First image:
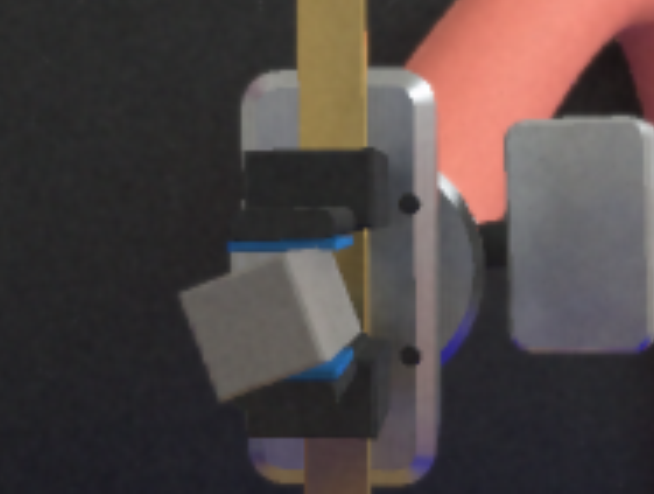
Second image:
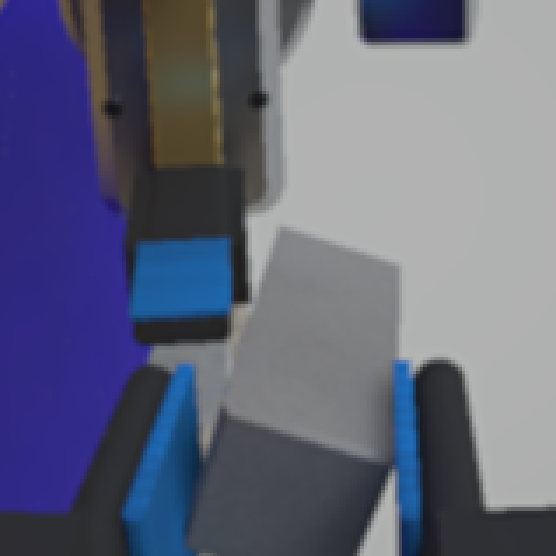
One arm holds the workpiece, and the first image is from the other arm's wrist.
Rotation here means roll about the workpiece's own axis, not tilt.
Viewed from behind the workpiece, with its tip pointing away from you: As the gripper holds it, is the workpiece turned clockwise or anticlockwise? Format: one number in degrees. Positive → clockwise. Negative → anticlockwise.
20

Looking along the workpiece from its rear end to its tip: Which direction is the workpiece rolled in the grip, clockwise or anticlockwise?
clockwise

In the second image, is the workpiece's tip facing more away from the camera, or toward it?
away

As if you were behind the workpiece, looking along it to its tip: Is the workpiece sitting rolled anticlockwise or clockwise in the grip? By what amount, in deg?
20° clockwise
